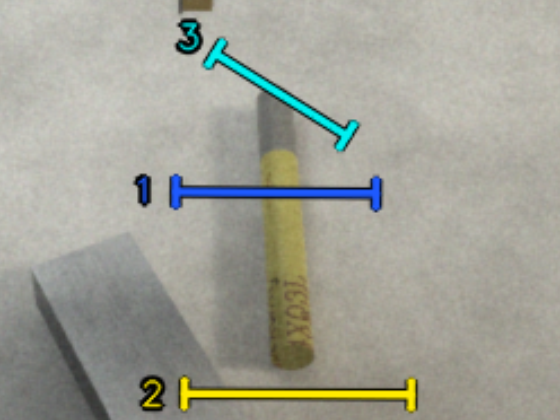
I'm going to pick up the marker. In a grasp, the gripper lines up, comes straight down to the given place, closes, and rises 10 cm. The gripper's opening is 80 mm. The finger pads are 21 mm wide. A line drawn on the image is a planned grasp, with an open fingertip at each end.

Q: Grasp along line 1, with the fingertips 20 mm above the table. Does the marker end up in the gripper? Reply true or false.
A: false
